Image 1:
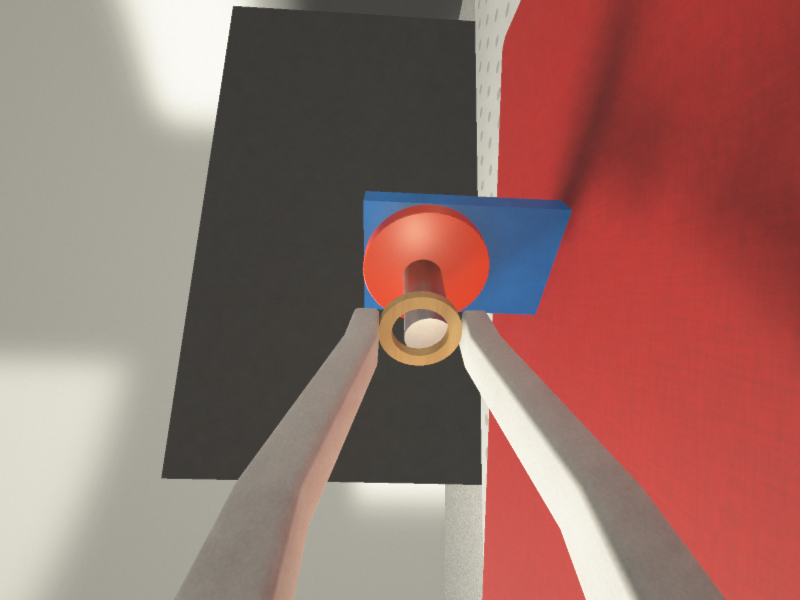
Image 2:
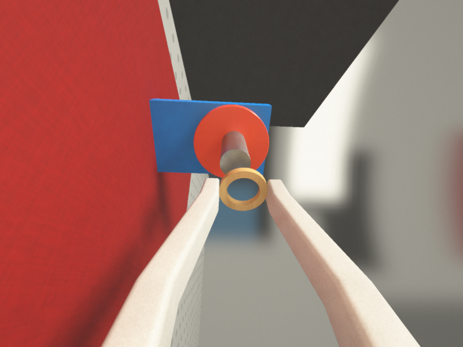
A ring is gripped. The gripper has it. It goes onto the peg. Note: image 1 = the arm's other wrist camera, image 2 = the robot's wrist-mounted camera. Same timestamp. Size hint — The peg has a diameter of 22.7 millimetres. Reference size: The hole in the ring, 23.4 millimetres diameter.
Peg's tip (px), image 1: (428, 337)
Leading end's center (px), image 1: (419, 326)
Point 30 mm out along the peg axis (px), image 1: (434, 388)
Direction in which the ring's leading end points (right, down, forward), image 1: [-0.01, -0.51, 0.86]
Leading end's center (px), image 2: (242, 188)
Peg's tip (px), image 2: (235, 163)
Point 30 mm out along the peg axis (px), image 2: (236, 183)
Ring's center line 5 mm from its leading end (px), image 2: (243, 192)
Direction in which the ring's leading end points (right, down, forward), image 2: [-0.01, -0.51, 0.86]
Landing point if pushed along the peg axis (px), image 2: (242, 181)
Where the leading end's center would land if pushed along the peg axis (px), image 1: (418, 312)
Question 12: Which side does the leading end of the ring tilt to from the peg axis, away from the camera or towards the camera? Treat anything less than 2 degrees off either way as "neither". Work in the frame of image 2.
Towards
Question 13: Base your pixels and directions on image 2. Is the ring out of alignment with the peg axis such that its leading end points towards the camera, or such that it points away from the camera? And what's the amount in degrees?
5.2 degrees towards
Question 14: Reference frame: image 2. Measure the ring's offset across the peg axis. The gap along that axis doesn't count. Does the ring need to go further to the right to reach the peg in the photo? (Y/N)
N
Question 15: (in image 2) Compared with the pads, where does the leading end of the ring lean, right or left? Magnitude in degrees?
Hard to tell from this view: probably between 17.0 degrees left and 16.0 degrees right. A closer look or another angle would help.
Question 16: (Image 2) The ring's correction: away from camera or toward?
Toward the camera.
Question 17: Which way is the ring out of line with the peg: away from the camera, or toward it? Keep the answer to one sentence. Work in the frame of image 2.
It is out of line away from the camera.
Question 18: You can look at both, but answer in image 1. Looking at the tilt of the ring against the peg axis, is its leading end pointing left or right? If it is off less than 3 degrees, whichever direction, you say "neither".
neither
